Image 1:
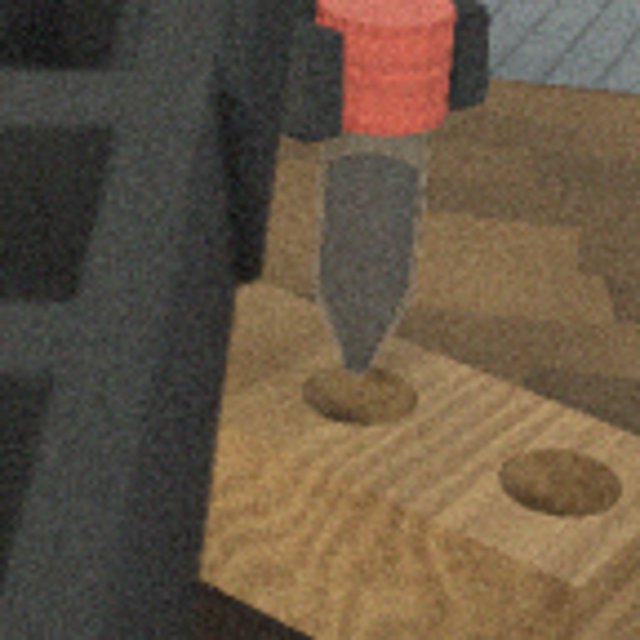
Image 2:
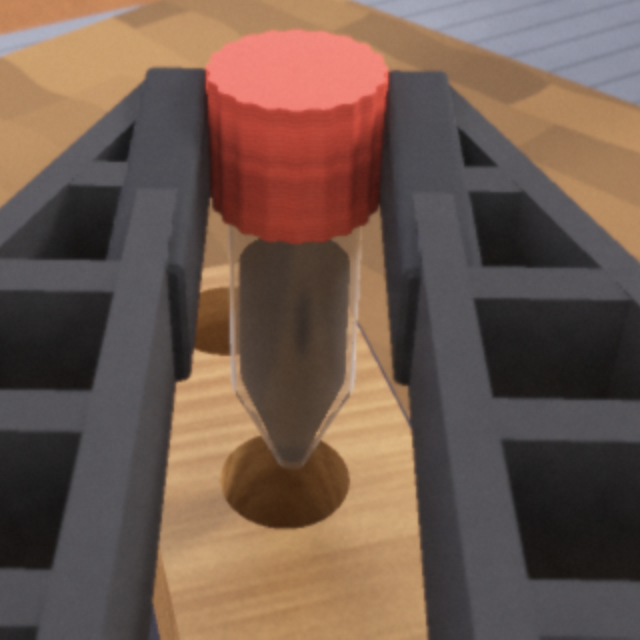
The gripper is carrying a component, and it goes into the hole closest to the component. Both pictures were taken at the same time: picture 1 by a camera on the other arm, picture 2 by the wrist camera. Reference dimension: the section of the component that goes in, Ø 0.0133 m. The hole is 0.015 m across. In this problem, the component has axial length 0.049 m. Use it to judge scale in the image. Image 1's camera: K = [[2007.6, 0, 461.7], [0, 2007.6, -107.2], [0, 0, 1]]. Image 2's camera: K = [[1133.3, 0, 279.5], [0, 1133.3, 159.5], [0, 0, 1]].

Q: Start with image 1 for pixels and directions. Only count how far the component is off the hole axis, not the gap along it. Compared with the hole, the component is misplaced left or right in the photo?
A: Left
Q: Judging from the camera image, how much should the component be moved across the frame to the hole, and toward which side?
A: 0.7 mm toward the right
